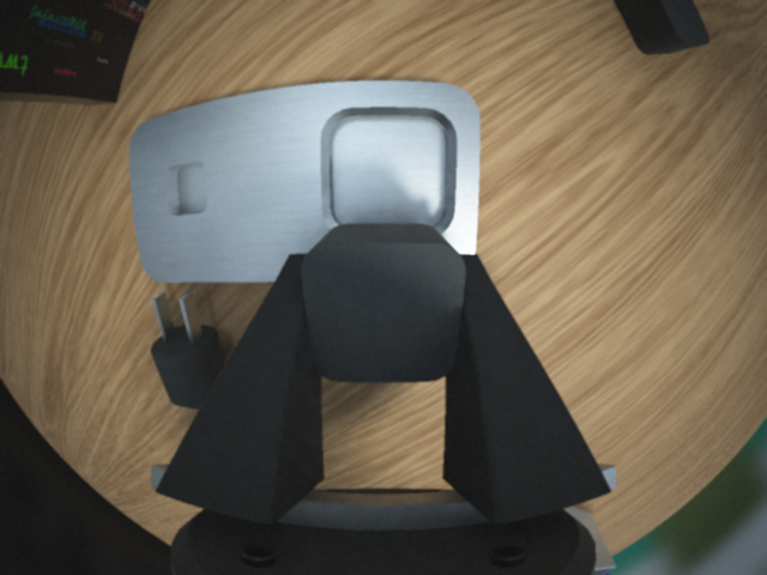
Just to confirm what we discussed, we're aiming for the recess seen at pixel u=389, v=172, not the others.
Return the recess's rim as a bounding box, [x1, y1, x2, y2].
[327, 115, 449, 233]

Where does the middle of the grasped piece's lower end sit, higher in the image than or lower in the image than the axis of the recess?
lower

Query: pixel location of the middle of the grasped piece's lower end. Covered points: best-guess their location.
(383, 281)

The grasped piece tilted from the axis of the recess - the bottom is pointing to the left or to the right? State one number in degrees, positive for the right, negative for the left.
0

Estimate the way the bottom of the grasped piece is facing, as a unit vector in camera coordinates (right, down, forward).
[0.00, -0.34, 0.94]

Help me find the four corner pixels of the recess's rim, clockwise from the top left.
(327, 115), (449, 116), (447, 233), (330, 232)

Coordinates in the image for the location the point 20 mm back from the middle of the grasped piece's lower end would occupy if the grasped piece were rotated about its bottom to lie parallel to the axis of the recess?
(383, 314)

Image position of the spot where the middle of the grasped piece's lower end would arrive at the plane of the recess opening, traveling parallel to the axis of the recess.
(383, 273)
